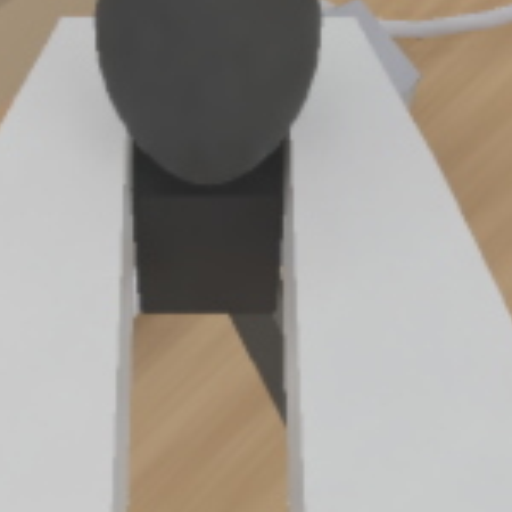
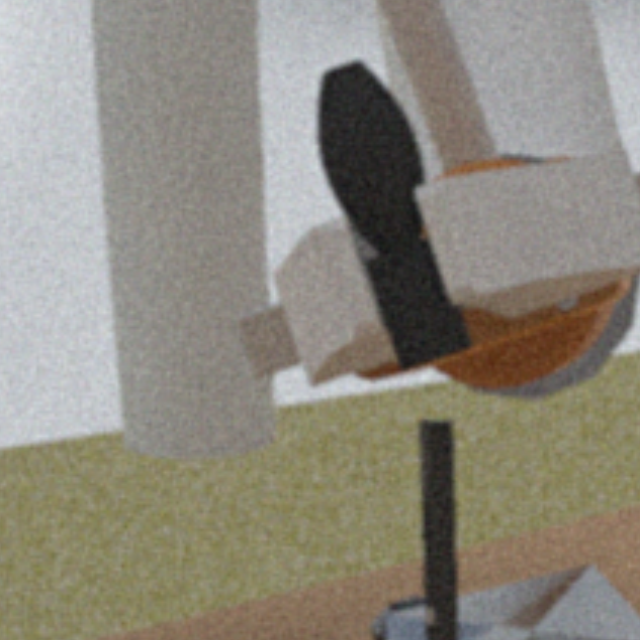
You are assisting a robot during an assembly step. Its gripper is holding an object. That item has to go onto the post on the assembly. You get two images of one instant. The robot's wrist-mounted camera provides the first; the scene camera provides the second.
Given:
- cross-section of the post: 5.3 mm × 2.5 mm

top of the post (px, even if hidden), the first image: (235, 255)
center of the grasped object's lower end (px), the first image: (208, 268)
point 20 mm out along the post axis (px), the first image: (161, 101)
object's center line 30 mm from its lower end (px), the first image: (208, 47)
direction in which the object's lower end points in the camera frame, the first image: [0.00, 0.63, 0.78]
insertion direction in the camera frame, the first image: [0.31, 0.72, 0.62]
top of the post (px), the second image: (436, 421)
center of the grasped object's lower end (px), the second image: (437, 359)
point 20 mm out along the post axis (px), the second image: (432, 290)
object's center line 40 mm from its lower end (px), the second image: (354, 106)
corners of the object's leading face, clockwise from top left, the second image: (400, 372), (468, 348), (474, 347), (407, 370)
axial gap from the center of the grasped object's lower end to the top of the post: 8 mm
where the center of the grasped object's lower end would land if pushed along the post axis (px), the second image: (438, 410)
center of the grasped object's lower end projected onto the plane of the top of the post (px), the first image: (237, 326)
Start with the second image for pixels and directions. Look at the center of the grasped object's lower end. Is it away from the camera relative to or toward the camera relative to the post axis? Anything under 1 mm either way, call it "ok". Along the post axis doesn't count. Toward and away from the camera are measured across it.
away
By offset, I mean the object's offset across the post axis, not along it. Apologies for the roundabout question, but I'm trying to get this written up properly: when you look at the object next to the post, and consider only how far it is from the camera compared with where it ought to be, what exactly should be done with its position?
Move it closer to the camera
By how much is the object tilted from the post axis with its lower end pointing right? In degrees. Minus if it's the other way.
17
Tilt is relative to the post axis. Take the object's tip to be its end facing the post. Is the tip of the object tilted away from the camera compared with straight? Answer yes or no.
no
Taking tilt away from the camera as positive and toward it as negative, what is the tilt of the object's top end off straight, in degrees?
+12°
